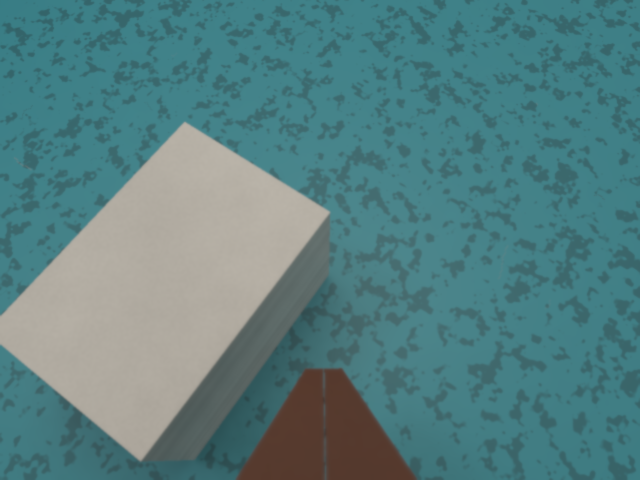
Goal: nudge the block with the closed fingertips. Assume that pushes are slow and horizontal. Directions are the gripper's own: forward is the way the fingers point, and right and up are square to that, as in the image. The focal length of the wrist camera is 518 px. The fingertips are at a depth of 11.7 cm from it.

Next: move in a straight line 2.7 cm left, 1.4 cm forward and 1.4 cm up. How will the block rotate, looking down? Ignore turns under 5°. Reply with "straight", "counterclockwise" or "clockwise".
straight

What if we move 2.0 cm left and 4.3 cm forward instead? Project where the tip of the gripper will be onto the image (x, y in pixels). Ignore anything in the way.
[256, 300]
